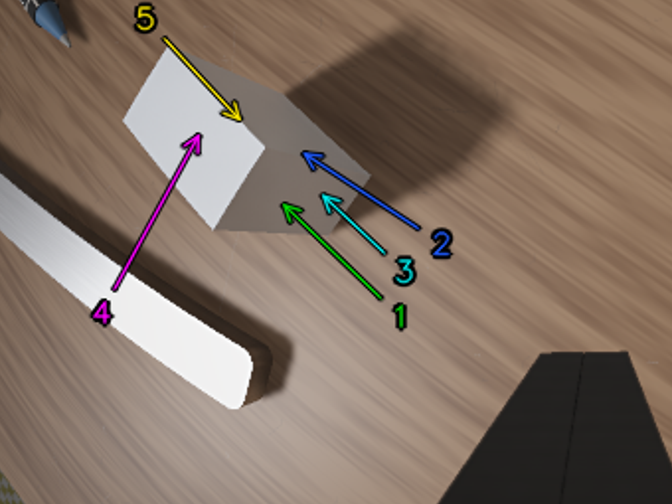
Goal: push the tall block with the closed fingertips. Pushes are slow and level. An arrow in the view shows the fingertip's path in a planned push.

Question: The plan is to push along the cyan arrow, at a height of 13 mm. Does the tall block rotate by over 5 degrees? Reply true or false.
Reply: false
